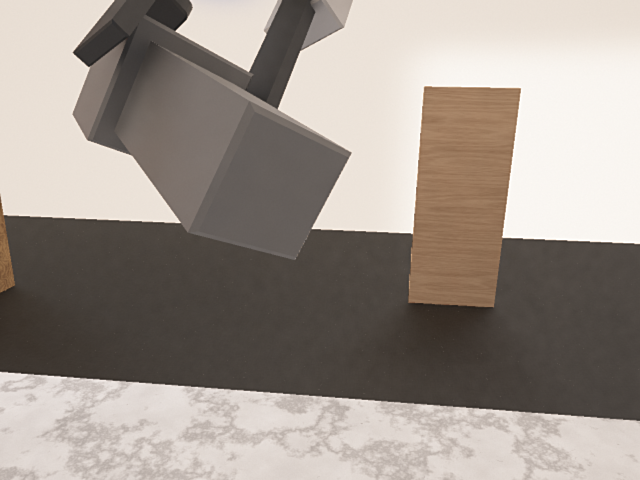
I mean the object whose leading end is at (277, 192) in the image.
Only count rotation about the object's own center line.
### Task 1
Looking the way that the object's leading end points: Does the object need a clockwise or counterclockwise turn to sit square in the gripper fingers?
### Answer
counterclockwise
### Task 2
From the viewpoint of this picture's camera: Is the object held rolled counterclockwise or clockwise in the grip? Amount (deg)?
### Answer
counterclockwise, 20 degrees
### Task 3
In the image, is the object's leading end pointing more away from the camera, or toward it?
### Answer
toward
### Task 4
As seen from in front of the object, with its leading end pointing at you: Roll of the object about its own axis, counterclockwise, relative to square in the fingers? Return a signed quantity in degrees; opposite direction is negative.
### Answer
+20
